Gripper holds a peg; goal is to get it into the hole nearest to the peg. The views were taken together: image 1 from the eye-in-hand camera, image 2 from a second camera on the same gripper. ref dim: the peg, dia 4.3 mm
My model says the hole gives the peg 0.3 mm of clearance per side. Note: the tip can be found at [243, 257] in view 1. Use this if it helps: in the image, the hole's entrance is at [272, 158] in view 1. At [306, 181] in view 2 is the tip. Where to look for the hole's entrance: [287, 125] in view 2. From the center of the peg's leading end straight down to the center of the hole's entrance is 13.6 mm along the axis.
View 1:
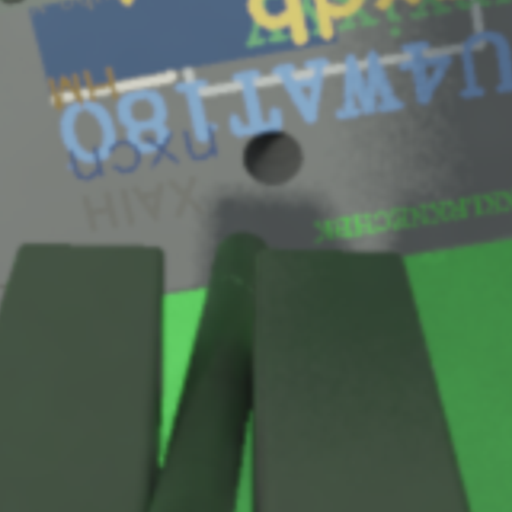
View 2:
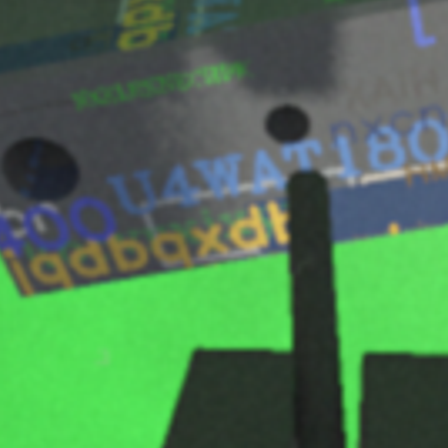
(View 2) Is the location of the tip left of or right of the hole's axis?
right
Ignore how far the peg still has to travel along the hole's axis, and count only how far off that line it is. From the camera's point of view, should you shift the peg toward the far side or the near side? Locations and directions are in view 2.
The far side
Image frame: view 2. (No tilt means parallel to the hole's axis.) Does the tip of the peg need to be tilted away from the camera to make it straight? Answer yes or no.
yes
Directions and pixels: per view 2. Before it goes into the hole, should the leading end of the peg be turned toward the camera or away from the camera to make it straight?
away
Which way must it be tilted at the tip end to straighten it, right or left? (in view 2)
right
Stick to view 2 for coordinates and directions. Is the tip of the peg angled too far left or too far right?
Too far left
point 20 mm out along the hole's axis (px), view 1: [271, 270]
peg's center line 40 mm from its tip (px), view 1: [200, 473]
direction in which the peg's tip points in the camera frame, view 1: [0.07, -0.32, 0.94]
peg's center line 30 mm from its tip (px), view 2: [321, 443]
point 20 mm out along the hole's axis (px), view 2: [284, 241]
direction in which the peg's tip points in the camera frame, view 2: [-0.05, -0.82, 0.56]
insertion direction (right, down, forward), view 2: [-0.01, -0.71, 0.70]
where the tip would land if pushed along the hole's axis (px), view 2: [307, 105]
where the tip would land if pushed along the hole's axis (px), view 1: [246, 182]
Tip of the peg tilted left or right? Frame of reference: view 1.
Right
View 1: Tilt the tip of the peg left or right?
Left
